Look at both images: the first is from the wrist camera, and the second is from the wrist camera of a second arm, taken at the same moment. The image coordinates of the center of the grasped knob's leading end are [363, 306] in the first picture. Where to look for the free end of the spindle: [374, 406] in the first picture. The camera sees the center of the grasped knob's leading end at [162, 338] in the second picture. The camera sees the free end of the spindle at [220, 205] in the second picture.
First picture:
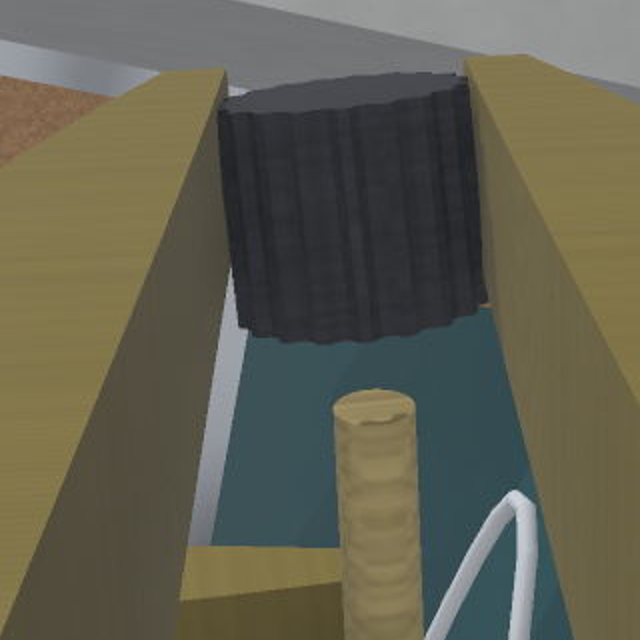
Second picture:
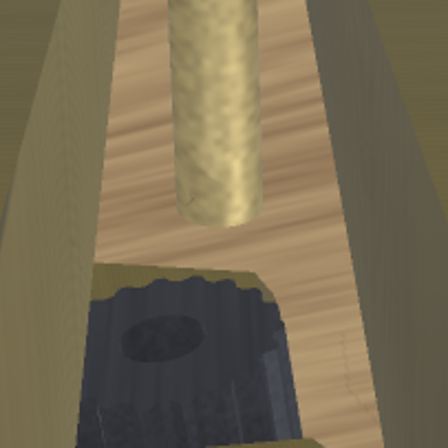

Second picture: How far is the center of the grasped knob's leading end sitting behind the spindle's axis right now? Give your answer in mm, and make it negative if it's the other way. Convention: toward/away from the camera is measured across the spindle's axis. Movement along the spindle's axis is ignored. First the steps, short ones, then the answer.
The second picture: leading end at [162, 338], spindle at [220, 205]
The first picture: leading end at [363, 306], spindle at [374, 406]
Let g be the gap along the axis, d the offset away from the second picture's camera, and s the offset to the right in the second picture
s ≈ -5.6 mm
In the second picture it looks 11.4 mm out along the axis: 0.88 g - 0.48 d - 0.01 s = 11.4
In the first picture it looks -0.6 mm across the axis (right is positive): 0.99 d - 0.13 s = -0.6
Solving: g = 12.2 mm, d = -1.3 mm
Answer: -1.3
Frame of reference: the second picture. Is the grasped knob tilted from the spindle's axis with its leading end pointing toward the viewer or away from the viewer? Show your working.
Leading end at [162, 338]
10 mm back along its center line: [180, 436]
If it were straight, that would be at [166, 434]
The difference has a component of 3.1 px toward the viewer
At about 6.83 px/mm, that's 3.1 / 6.83 = 0.5 mm
Its back end leans asin(0.5 / 10) = 3° that way, so its leading end points away from the viewer
Answer: Away
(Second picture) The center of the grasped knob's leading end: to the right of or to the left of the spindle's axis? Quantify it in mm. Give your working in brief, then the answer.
Leading end at [162, 338], spindle at [220, 205]
Gap along the axis ≈ 12.1 mm
Pushed straight on, it lands at [156, 215]
Its miss has a component of 64.3 px to the left
Scale that way ≈ 11.51 px/mm
Offset = 64.3 / 11.51 = 5.6 mm
Answer: 5.6 mm left
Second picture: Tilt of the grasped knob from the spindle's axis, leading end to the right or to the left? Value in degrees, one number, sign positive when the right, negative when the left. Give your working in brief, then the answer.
Leading end at [162, 338]
10 mm back along its center line: [180, 436]
If it were straight, that would be at [166, 434]
The difference has a component of 13.1 px to the right
At about 11.09 px/mm, that's 13.1 / 11.09 = 1.2 mm
Its back end leans asin(1.2 / 10) = 7° that way, so its leading end points to the left
Answer: -7
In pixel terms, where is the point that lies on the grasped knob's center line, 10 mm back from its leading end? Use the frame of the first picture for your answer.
[350, 192]
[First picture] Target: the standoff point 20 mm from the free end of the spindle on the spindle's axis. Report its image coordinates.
[365, 199]
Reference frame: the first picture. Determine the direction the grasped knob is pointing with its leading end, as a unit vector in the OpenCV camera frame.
[0.11, 0.98, 0.14]
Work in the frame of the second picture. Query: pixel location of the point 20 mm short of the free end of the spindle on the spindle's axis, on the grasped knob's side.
[227, 403]
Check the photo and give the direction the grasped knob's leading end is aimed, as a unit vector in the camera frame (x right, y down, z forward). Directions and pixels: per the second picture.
[-0.16, -0.96, -0.24]
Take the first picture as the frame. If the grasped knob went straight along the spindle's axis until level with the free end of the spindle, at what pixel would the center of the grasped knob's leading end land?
[368, 435]
